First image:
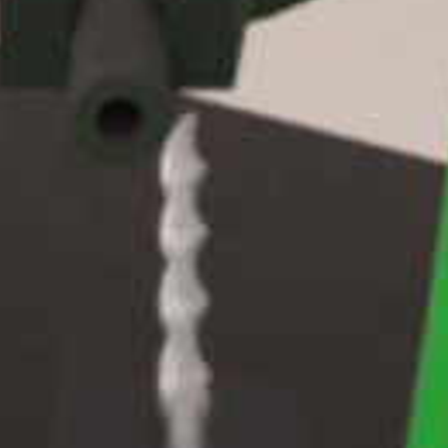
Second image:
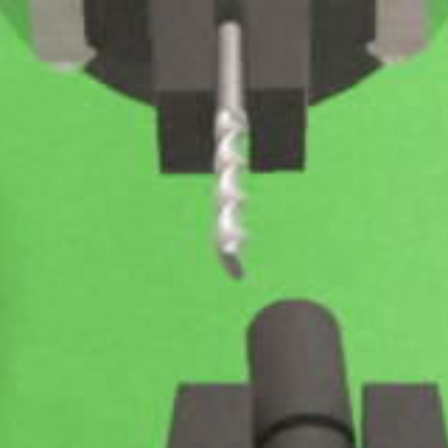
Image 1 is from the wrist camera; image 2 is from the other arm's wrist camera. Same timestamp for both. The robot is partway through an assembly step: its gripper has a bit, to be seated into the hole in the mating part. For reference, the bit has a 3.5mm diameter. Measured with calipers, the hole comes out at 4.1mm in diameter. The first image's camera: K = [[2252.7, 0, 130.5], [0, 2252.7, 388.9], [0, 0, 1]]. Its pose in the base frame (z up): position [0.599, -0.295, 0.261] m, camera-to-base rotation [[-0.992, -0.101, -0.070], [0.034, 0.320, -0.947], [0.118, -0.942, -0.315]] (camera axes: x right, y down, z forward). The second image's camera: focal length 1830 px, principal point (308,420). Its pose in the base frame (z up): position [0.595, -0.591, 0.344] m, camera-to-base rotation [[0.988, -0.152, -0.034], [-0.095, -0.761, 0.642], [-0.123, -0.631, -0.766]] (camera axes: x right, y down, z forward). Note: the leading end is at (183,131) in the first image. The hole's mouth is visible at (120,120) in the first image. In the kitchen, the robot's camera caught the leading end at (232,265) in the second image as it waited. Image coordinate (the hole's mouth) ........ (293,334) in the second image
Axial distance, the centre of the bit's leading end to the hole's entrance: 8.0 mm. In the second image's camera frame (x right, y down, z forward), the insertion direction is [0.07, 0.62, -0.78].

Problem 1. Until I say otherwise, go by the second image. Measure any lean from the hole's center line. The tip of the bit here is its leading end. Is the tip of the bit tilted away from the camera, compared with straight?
No
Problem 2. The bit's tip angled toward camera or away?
toward
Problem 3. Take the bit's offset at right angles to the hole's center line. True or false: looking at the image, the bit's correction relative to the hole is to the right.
True
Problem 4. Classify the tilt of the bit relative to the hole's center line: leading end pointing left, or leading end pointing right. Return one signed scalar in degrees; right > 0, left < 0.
-1
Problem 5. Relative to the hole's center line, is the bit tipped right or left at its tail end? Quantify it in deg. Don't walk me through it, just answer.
1° right
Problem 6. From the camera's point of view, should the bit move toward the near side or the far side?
Toward the far side.
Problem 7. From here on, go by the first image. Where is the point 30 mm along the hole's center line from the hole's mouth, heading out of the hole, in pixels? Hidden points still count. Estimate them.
(122,286)
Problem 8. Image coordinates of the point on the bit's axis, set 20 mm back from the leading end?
(184,274)
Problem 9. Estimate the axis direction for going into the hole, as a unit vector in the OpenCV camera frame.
[-0.01, -0.50, 0.86]
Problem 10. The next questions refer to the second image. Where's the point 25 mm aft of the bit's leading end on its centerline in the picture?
(231,159)
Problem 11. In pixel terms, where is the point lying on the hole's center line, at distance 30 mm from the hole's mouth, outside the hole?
(274,164)
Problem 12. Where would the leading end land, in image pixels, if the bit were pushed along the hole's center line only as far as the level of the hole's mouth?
(235,315)
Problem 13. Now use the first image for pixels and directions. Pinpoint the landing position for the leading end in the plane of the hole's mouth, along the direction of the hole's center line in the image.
(181,92)
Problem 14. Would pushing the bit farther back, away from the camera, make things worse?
No
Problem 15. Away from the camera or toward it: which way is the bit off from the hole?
toward
